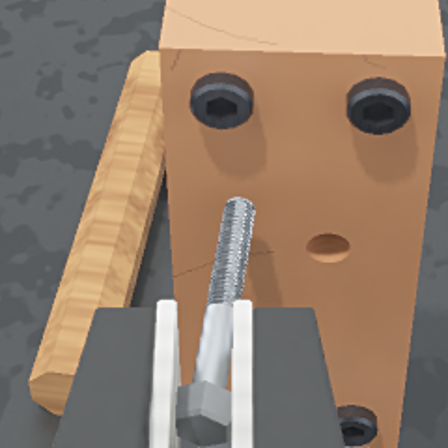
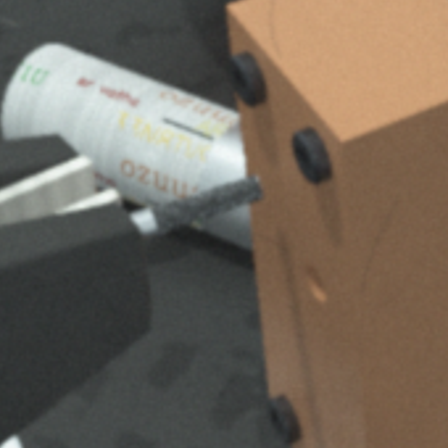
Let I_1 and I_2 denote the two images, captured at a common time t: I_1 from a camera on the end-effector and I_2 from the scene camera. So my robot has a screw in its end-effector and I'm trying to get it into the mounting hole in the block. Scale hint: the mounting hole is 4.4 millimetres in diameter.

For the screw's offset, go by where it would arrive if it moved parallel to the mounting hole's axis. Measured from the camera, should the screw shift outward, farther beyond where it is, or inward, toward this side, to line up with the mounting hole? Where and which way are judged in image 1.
Outward
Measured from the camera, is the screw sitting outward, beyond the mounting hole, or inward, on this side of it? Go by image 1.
Inward
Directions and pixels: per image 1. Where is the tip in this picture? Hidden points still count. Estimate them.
(240, 207)
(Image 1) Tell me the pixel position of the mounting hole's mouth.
(328, 248)
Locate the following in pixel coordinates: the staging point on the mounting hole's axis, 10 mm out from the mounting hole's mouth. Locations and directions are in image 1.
(329, 337)
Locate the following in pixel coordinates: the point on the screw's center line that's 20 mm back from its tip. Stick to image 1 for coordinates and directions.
(206, 401)
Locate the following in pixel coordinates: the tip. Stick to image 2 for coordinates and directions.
(258, 186)
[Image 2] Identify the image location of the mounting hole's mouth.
(315, 282)
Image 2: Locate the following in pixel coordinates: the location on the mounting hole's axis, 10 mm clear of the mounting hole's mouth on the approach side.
(228, 317)
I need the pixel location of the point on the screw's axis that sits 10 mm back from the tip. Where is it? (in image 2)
(168, 216)
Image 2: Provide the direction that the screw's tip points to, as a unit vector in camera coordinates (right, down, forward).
[0.90, -0.30, 0.31]
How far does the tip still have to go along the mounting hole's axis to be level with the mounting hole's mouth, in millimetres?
2 mm
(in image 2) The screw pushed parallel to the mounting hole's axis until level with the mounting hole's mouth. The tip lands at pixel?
(272, 181)
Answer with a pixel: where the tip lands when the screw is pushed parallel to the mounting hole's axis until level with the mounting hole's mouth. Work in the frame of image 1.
(241, 194)
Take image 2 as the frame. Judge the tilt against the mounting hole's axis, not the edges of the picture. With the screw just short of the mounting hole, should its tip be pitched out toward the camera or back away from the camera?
Back away from the camera
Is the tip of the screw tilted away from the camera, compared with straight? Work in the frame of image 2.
No
